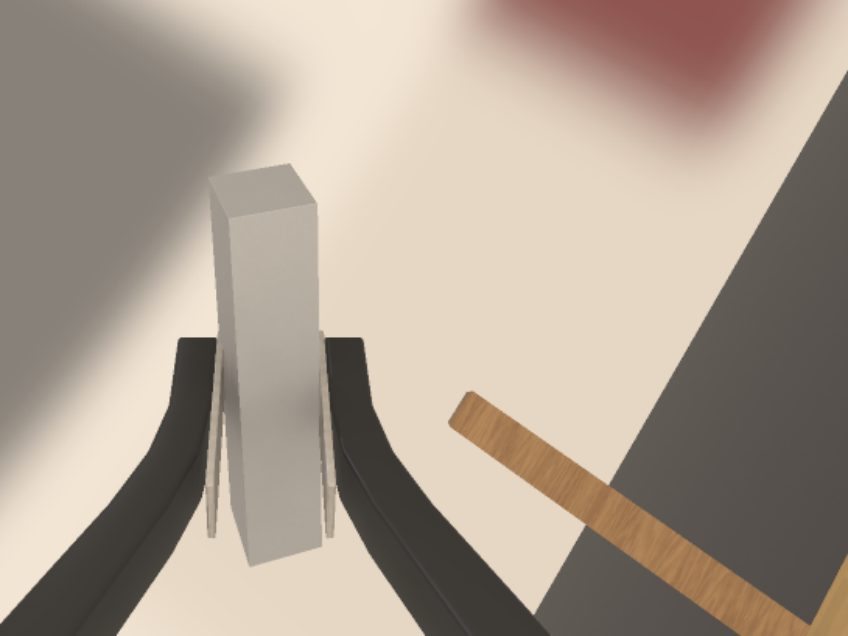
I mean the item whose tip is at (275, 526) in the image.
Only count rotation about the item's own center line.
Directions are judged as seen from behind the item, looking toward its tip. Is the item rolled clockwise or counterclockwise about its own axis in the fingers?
counterclockwise
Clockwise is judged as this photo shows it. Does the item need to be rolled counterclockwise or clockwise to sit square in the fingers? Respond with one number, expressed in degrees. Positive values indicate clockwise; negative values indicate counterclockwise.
16
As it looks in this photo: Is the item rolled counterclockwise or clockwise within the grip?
counterclockwise
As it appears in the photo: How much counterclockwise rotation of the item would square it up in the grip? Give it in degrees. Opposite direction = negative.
-16
